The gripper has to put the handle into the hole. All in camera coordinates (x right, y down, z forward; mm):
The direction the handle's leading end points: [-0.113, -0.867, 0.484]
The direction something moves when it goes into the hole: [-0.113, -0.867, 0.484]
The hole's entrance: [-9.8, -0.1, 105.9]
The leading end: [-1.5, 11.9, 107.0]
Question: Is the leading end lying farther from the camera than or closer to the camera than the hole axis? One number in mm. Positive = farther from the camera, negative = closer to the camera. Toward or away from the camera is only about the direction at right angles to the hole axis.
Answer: 6.8
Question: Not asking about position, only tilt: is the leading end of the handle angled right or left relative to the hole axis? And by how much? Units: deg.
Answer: 0°
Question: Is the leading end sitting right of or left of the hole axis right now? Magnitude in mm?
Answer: 7.2 mm right
